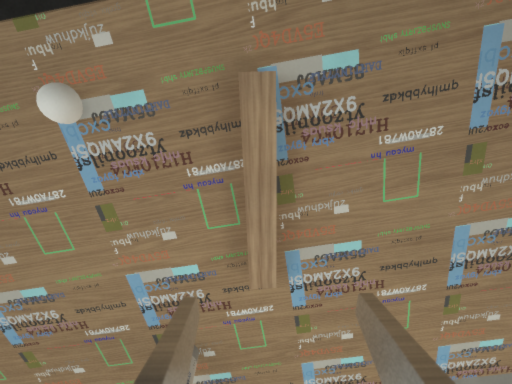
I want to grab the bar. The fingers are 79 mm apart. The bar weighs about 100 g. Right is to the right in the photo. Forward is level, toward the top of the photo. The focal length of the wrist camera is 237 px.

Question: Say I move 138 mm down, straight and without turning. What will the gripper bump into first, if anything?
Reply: Nothing

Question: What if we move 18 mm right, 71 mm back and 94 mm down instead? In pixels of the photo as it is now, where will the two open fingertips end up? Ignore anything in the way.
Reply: (244, 284) and (325, 282)

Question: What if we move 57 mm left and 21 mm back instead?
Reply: (93, 337) and (243, 334)

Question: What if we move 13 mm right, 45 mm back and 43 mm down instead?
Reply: (234, 305) and (341, 303)

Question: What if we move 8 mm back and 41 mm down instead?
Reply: (212, 266) and (330, 264)

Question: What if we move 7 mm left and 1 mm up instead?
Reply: (183, 307) and (342, 304)

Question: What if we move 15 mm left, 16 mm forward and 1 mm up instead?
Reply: (163, 282) and (331, 278)

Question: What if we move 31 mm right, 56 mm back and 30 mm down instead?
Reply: (258, 333) and (371, 331)
